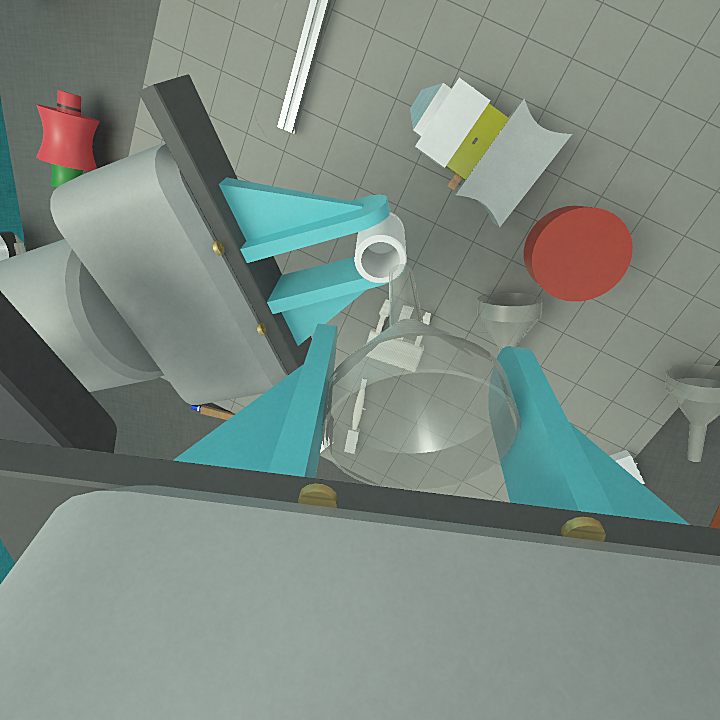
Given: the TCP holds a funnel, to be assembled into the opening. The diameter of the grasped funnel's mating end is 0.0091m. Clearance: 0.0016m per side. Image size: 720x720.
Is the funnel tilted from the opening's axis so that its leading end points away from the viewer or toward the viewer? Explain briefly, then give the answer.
Leading end at [400, 274]
50 mm back along its center line: [414, 396]
If it were straight, that would be at [406, 379]
The difference has a component of 18.6 px away from the viewer
At about 3.47 px/mm, that's 18.6 / 3.47 = 5.4 mm
Its back end leans asin(5.4 / 50) = 6° that way, so its leading end points toward the viewer
Final answer: toward
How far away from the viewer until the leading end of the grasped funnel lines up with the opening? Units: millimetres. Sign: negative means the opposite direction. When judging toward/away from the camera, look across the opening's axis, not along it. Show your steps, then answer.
Leading end at [400, 274], opening at [380, 260]
Gap along the axis ≈ 7.3 mm
Pushed straight in, it lands at [400, 264]
Its miss has a component of 4.4 px away from the viewer
Scale that way ≈ 2.92 px/mm
Offset = 4.4 / 2.92 = 1.5 mm
Final answer: -1.5
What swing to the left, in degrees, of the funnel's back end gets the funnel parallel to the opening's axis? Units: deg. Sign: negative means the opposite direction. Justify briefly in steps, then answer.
Leading end at [400, 274]
50 mm back along its center line: [414, 396]
If it were straight, that would be at [406, 379]
The difference has a component of 8.7 px to the right
At about 4.6 px/mm, that's 8.7 / 4.6 = 1.9 mm
Its back end leans asin(1.9 / 50) = 2° that way, so its leading end points to the left
Final answer: 2
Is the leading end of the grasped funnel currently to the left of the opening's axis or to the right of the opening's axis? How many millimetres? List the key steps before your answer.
Leading end at [400, 274], opening at [380, 260]
Gap along the axis ≈ 7.3 mm
Pushed straight in, it lands at [400, 264]
Its miss has a component of 19.7 px to the right
Scale that way ≈ 3.17 px/mm
Offset = 19.7 / 3.17 = 6.2 mm
Final answer: 6.2 mm right
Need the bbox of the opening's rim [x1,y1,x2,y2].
[361, 241, 399, 277]
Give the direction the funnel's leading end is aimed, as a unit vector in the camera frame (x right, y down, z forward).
[0.02, -0.68, 0.73]
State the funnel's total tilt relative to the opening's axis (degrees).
7
